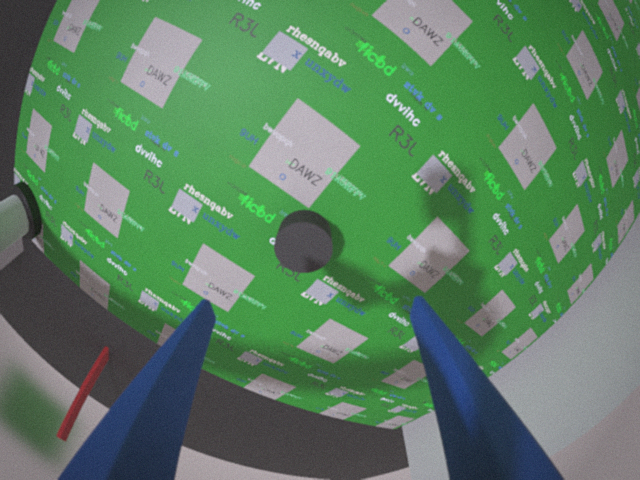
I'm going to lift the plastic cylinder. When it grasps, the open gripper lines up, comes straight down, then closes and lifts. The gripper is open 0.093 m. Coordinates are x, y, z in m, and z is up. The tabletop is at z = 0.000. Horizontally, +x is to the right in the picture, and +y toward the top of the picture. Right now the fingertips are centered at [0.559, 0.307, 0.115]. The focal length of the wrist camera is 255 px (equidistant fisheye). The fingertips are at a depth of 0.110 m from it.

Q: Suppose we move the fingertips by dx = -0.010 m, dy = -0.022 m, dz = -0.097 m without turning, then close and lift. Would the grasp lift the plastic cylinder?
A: Yes

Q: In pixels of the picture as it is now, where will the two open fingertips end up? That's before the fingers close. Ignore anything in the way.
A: [246, 246] and [359, 244]

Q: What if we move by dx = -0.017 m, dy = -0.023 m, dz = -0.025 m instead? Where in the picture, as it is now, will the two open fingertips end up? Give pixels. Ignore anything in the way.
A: [209, 306] and [364, 307]

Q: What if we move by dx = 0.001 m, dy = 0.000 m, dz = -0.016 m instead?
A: [224, 288] and [406, 285]

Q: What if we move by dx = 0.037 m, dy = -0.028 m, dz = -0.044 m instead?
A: [298, 295] and [434, 289]

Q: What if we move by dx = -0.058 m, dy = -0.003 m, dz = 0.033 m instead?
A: [96, 345] and [276, 377]

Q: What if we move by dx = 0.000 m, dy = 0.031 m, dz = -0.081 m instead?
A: [245, 190] and [382, 187]

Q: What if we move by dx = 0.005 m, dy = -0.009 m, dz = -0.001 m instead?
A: [226, 321] and [415, 317]

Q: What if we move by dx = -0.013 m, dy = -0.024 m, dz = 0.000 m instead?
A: [203, 339] and [378, 341]
